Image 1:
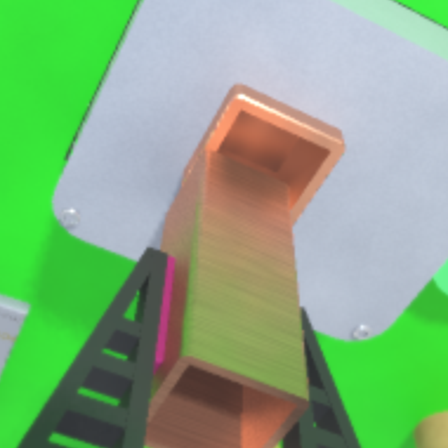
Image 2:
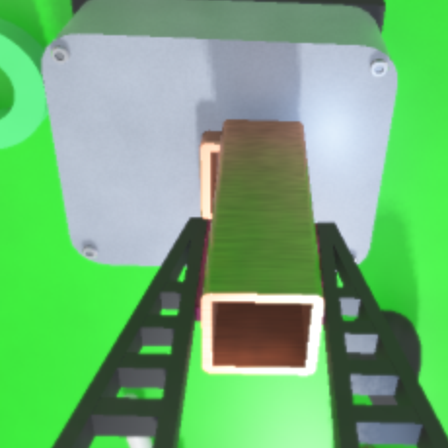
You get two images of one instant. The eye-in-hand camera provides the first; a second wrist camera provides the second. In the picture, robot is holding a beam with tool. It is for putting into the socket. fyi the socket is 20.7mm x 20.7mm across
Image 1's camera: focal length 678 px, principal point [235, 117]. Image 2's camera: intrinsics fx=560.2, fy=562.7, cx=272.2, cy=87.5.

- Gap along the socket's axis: 0.3 mm
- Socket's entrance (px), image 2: [249, 185]
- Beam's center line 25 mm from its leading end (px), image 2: [261, 221]
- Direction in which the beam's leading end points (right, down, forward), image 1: [0.01, -0.47, 0.88]
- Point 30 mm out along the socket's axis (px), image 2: [244, 273]
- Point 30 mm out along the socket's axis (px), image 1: [268, 267]

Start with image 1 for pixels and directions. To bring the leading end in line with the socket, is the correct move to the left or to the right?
Right

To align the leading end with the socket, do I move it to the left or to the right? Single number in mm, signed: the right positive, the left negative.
+7.6
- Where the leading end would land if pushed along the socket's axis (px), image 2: [262, 153]
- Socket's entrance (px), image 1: [262, 169]

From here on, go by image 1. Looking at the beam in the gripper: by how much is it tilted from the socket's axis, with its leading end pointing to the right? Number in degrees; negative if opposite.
+1
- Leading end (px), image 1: [226, 201]
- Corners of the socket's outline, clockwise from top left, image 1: [240, 109], [331, 150], [281, 223], [195, 187]
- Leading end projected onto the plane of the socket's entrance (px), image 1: [226, 201]

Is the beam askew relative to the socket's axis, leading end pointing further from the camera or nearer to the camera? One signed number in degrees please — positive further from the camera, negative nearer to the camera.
0

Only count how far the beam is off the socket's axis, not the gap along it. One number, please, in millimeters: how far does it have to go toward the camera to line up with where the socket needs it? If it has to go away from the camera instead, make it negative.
+7.8 mm

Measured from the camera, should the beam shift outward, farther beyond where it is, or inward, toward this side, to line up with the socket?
Inward
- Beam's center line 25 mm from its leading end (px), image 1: [222, 283]
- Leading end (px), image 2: [262, 153]

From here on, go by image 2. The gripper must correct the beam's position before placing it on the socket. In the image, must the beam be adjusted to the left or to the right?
To the left

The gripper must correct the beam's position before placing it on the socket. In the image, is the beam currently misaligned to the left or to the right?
To the right

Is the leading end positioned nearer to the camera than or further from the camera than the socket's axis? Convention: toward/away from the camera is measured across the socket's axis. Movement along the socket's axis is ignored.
Nearer

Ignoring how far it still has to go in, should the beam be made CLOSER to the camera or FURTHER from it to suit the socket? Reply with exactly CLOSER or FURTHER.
FURTHER
